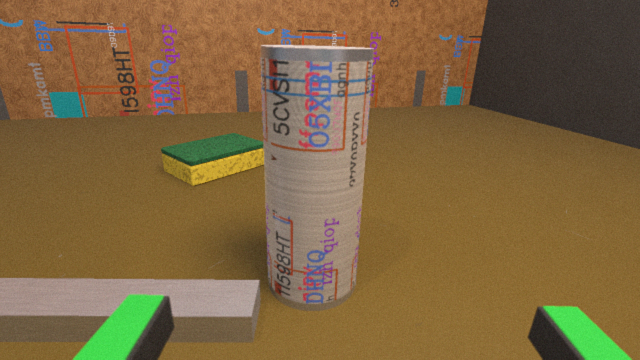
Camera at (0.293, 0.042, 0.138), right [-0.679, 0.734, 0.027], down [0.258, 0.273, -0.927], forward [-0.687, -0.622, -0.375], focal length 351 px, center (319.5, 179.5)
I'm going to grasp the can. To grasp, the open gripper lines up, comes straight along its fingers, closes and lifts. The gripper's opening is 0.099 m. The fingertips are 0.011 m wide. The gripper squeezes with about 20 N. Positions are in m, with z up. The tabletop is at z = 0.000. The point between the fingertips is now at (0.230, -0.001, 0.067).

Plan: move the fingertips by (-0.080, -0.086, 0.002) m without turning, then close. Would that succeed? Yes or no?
Yes
